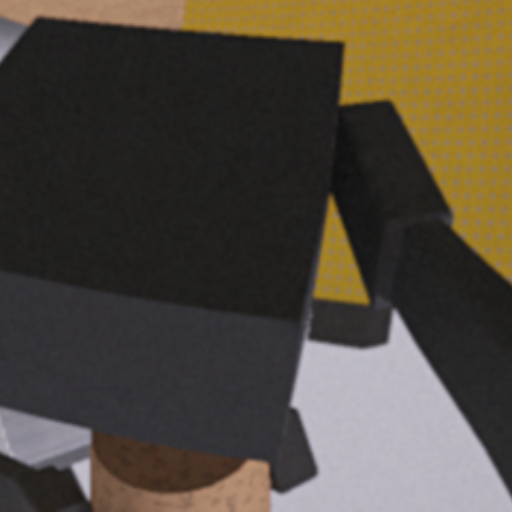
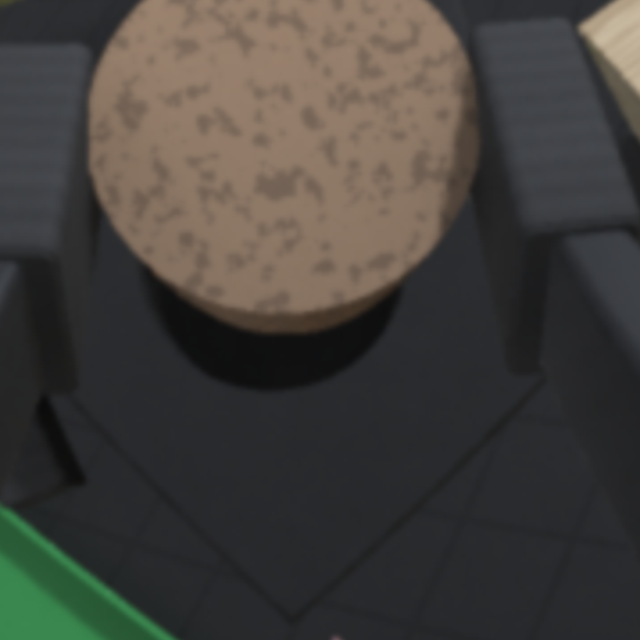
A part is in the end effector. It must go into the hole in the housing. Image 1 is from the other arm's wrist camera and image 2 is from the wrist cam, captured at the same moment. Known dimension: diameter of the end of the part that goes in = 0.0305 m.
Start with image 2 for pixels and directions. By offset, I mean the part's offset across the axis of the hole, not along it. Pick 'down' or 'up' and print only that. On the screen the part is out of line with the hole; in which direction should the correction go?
down
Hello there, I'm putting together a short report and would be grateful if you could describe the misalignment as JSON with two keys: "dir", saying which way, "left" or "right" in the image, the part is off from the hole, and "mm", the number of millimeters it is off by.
{"dir": "right", "mm": 2.2}
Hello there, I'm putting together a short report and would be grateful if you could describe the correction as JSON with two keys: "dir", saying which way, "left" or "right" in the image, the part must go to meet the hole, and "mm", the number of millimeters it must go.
{"dir": "left", "mm": 2.2}
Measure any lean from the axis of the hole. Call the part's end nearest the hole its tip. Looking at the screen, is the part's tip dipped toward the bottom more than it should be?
Yes
